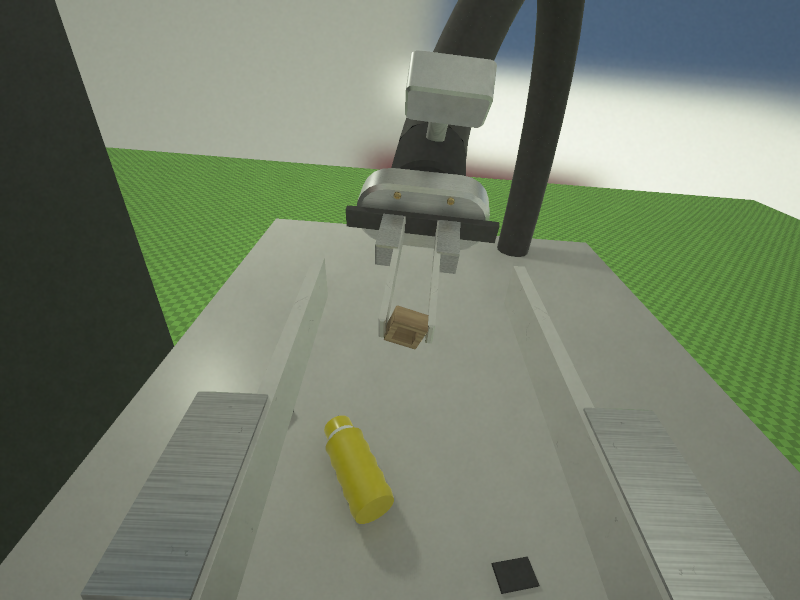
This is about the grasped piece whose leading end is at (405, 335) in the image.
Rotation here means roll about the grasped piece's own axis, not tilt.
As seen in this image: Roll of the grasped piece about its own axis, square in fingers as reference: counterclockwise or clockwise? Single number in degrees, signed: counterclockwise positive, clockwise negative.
-16

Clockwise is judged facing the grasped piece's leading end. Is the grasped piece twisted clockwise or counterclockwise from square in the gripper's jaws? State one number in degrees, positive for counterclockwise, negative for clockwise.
-16

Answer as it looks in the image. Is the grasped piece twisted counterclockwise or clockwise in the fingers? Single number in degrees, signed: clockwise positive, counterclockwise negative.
16

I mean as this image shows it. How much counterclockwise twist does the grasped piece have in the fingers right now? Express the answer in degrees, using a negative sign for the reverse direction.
-16
